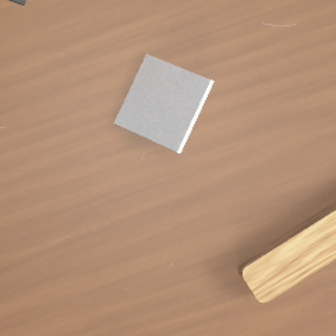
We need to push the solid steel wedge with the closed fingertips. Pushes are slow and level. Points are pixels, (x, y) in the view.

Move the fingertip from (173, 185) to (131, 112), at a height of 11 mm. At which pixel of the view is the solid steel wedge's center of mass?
(170, 106)

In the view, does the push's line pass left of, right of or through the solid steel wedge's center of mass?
Left of it

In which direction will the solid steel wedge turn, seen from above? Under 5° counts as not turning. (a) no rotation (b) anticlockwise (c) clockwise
c
